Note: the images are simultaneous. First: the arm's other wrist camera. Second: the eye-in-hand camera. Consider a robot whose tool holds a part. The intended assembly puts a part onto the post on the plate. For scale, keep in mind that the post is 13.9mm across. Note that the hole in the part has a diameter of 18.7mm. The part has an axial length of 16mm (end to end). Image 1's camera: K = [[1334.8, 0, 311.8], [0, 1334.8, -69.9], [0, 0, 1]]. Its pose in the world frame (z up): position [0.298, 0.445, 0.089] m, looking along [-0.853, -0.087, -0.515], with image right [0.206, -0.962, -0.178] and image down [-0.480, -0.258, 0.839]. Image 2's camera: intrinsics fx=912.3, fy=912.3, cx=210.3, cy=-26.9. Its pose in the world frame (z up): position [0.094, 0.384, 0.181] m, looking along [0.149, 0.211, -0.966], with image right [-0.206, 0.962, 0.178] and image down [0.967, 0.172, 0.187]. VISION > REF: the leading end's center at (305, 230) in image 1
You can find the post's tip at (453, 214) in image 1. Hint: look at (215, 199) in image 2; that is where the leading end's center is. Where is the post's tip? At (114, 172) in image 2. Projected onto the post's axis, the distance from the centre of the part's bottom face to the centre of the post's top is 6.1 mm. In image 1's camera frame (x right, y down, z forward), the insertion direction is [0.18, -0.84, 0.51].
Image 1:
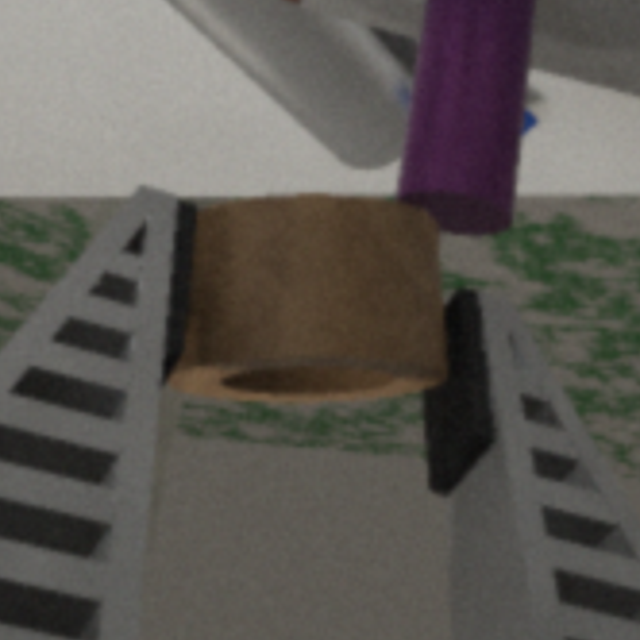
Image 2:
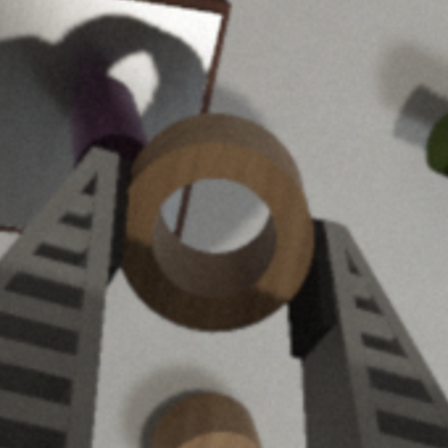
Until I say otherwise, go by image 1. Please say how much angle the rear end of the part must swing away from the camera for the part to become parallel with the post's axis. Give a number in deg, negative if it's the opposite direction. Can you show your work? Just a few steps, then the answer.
If it were straight, the part would be seen about 71° from end-on
It's seen about 75° from end-on
Its rear end leans 75 - 71 = 4° farther from the camera, so its leading end points closer to the camera
Answer: -4
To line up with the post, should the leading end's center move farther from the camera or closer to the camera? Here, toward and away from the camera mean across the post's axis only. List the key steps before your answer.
Image 1: leading end at (305, 230), post at (453, 214)
Image 2: leading end at (215, 199), post at (114, 172)
Let g be the gap along the axis, d the offset away from image 1's camera, and s the offset to the right in image 1
s ≈ -16.3 mm
In image 1 it looks 4.3 mm out along the axis: 0.94 g + 0.35 d + 0.02 s = 4.3
In image 2 it looks 7.8 mm out along the axis: 0.4 g - 0.9 d - 0.15 s = 7.8
Solving: g = 6.1 mm, d = -3.2 mm
Answer: Farther
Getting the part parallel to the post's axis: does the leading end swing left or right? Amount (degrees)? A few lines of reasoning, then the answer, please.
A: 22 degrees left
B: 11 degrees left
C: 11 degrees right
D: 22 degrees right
Leading end at (305, 230)
10 mm back along its center line: (306, 321)
If it were straight, that would be at (288, 318)
The difference has a component of 17.8 px right
At about 9.18 px/mm, that's 17.8 / 9.18 = 1.9 mm
Its rear end leans asin(1.9 / 10) = 11° that way, so its leading end points left
Answer: C
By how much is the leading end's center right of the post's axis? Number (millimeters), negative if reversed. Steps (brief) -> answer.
Leading end at (305, 230), post at (453, 214)
Gap along the axis ≈ 6.1 mm
Pushed straight on, it lands at (315, 179)
Its miss has a component of 141.9 px left
Scale that way ≈ 8.69 px/mm
Offset = 141.9 / 8.69 = 16.3 mm
Answer: -16.3
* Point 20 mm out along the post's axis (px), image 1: (430, 389)
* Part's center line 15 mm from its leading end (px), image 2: (214, 235)
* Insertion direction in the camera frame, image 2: [-0.18, -0.19, 0.97]
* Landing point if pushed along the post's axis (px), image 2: (208, 184)
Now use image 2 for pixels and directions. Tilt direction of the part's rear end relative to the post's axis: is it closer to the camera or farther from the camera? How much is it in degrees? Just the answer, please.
Closer, 7 degrees
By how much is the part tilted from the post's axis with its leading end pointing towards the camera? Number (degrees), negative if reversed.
-7
